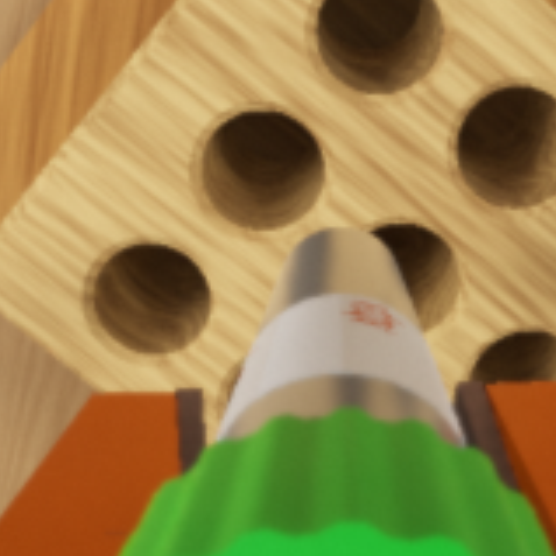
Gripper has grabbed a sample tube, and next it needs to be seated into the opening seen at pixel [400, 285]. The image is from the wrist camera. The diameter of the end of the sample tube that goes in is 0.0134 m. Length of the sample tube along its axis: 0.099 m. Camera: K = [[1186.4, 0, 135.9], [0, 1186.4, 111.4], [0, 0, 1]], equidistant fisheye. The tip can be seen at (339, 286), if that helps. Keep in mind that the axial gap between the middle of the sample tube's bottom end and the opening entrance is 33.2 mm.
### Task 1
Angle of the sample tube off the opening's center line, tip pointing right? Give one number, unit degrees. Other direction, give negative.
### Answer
-1
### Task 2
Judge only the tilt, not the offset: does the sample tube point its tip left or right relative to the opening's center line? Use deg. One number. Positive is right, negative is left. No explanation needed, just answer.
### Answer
-1
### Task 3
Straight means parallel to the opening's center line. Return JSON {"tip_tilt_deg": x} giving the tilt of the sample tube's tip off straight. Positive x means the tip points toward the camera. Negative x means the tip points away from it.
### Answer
{"tip_tilt_deg": -11}
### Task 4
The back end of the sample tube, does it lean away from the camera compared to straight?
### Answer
No
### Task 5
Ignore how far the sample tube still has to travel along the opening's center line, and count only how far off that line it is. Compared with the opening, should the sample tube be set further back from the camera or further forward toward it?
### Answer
Further back
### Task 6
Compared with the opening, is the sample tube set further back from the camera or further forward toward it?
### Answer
Further forward
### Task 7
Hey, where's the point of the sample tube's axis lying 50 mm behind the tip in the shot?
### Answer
(339, 394)
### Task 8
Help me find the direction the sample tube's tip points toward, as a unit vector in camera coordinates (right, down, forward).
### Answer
[0.17, 0.00, 0.99]
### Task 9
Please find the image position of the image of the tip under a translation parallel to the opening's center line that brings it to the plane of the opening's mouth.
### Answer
(340, 204)
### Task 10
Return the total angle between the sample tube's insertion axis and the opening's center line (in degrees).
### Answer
11°
